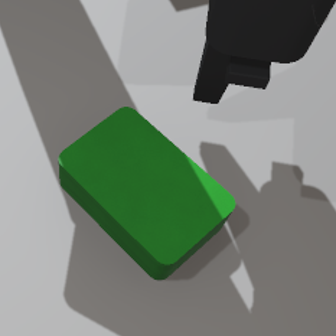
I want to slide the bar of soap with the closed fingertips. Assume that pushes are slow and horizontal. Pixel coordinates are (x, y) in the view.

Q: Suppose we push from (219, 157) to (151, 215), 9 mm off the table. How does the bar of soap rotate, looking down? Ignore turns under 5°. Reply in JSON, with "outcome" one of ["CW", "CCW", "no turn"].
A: {"outcome": "CW"}
